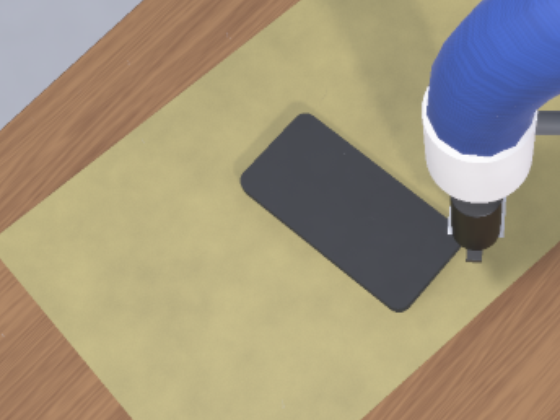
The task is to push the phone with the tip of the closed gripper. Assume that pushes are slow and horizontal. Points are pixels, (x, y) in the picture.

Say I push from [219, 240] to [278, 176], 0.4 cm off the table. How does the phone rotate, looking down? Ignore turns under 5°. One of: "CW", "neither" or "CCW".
CW
